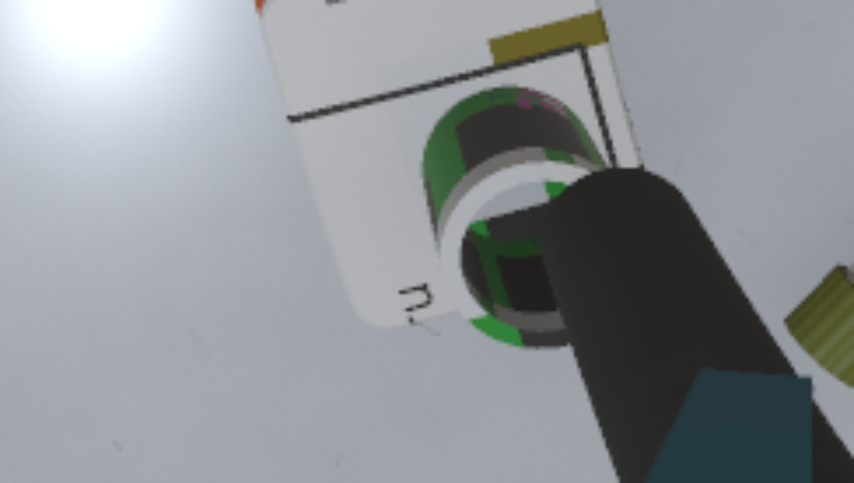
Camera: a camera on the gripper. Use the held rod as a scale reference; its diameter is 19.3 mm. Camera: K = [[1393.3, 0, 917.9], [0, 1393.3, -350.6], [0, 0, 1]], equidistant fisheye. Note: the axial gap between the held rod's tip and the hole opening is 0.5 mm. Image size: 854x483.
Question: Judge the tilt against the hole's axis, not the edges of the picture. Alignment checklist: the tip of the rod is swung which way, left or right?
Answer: right

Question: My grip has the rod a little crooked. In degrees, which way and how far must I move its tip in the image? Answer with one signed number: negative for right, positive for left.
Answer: 2°
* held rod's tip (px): (619, 240)
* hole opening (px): (543, 257)
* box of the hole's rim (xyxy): [460, 181, 624, 331]
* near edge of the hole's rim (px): (510, 187)
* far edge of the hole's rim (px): (575, 324)
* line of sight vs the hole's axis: 25 degrees
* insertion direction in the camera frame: [-0.39, 0.02, 0.92]
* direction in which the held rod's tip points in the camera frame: [-0.37, -0.01, 0.93]
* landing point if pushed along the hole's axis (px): (618, 238)
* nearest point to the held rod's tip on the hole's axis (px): (544, 259)
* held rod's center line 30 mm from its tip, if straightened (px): (680, 348)
